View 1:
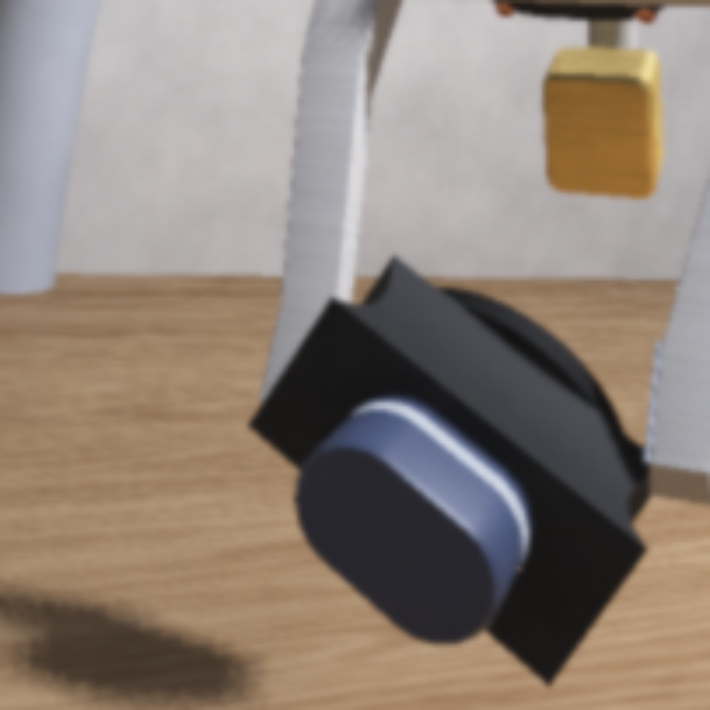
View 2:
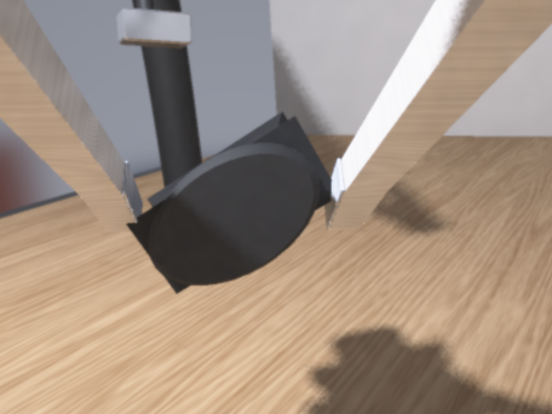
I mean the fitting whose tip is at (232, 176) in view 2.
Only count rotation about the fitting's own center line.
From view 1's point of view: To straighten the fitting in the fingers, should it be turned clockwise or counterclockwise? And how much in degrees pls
Counterclockwise, 31.8°
